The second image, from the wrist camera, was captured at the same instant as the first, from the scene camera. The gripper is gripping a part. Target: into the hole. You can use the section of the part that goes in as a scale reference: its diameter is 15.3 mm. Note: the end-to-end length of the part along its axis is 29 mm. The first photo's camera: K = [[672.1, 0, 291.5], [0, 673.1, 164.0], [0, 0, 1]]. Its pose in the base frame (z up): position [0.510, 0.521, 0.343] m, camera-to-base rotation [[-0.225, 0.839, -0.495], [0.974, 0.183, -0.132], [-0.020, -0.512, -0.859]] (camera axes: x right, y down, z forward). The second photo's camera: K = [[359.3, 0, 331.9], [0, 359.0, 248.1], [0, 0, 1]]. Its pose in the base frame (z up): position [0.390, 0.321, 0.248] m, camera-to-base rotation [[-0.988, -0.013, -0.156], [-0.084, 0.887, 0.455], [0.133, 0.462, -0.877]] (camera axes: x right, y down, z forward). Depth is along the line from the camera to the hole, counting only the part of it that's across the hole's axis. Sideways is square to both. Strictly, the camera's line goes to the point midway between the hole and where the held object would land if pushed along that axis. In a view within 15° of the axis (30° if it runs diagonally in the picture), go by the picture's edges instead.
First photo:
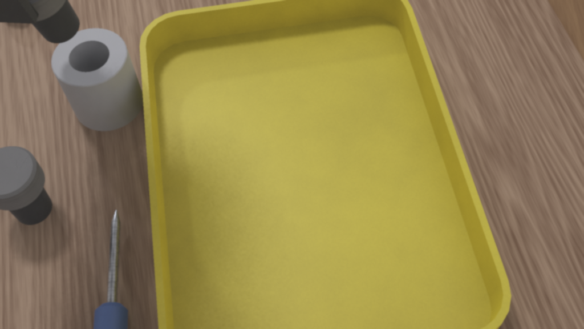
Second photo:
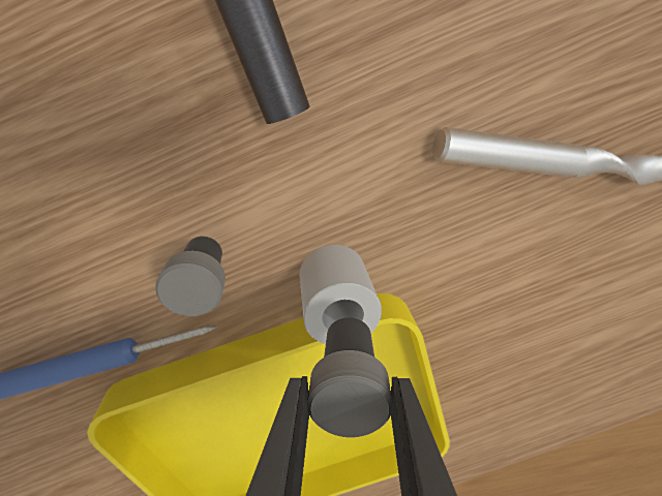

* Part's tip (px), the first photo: (60, 26)
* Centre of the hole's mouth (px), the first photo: (89, 56)
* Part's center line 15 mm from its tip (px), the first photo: (42, 2)
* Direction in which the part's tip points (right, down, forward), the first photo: [0.09, 0.37, 0.93]
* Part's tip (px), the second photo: (348, 335)
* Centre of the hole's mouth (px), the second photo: (343, 316)
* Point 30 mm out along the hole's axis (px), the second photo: (359, 380)
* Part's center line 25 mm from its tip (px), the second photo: (349, 398)
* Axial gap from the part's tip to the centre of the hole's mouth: 16.7 mm
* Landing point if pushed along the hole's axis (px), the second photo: (340, 304)
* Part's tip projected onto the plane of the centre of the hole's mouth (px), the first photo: (74, 56)
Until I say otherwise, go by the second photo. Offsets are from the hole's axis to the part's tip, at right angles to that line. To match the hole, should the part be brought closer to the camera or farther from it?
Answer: Farther
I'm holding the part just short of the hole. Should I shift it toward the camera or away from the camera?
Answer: I should shift it away from the camera.
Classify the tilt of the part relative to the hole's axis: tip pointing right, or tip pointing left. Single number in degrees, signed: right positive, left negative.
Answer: +9
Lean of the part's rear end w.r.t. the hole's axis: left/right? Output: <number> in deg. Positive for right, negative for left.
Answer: -9
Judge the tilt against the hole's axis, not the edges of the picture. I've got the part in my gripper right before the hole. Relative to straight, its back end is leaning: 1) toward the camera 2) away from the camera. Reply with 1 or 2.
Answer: 1
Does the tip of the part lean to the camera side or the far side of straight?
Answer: It leans to the far side, by 5°.
